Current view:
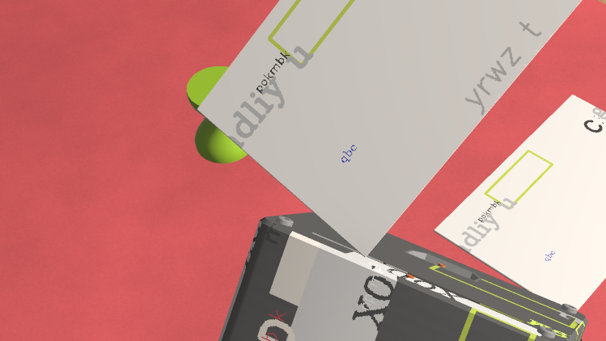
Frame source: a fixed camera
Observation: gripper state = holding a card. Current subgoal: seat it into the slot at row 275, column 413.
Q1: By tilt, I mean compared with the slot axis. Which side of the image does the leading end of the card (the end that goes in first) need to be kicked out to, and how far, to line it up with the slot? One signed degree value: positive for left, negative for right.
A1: -19°
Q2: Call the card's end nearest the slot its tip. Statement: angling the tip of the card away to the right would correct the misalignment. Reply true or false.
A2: true
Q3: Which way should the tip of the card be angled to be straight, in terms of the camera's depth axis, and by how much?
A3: Toward the camera, 4°
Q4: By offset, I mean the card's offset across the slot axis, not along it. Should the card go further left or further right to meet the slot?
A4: right
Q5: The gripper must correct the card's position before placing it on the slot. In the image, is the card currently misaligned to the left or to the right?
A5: To the left
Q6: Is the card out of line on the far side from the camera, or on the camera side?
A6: On the far side from the camera, 5.5 mm.
